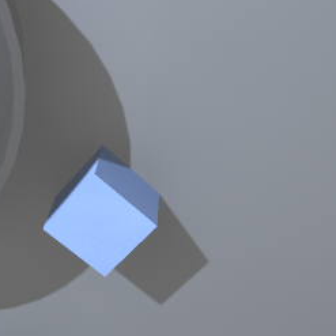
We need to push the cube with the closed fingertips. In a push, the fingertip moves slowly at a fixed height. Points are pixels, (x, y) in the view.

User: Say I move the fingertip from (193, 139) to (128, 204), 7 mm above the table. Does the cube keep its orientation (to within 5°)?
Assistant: No.
